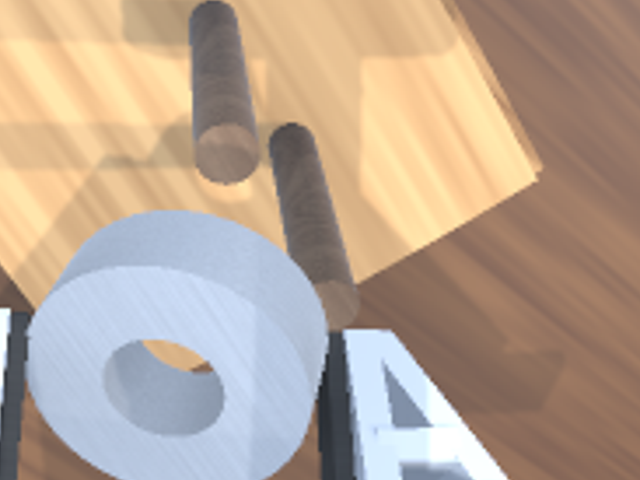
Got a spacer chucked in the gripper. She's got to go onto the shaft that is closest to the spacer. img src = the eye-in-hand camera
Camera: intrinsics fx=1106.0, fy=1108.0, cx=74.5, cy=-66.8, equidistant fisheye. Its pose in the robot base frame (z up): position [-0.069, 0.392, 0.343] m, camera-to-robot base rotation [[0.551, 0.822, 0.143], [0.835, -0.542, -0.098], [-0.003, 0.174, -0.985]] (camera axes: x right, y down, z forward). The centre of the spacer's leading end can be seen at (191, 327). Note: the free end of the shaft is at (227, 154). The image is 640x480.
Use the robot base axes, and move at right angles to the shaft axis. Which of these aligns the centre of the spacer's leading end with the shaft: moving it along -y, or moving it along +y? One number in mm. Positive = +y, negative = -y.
3.1
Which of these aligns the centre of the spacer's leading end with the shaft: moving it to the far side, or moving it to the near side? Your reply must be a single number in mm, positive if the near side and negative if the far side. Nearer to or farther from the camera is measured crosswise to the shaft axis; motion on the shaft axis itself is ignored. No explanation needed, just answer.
-3.4
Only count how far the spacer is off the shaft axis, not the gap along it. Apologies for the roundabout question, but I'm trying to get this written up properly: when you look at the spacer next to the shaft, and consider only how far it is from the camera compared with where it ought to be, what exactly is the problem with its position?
It's too close to the camera
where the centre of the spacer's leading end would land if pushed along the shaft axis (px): (187, 135)
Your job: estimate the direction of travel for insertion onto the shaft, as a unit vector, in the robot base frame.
[0.00, 0.10, -1.00]
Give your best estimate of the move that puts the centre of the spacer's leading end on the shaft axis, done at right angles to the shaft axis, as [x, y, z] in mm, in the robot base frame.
[5.5, 3.1, 0.3]
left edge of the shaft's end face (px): (193, 157)
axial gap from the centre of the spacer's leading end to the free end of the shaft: 48.2 mm
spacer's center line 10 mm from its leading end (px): (163, 388)
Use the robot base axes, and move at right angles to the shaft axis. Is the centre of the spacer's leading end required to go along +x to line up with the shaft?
yes
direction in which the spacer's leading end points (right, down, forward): [0.34, -0.27, 0.90]
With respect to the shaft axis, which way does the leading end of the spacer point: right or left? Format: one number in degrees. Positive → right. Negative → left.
15
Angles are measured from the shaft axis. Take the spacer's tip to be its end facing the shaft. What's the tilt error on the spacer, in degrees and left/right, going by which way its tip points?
15° right
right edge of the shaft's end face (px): (260, 152)
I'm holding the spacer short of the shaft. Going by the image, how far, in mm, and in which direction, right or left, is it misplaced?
5.3 mm, left
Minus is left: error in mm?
-5.3 mm
